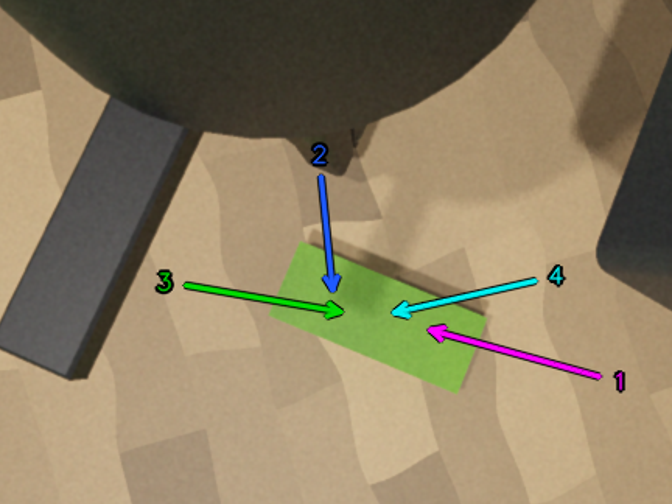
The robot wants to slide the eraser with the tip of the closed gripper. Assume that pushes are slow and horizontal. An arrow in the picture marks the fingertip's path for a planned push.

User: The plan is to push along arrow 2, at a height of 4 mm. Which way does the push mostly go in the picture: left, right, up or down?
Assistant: down

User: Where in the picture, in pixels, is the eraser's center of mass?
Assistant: (377, 317)

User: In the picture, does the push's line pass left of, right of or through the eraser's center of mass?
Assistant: Left of it

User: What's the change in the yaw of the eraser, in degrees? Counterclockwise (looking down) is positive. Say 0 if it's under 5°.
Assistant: 30
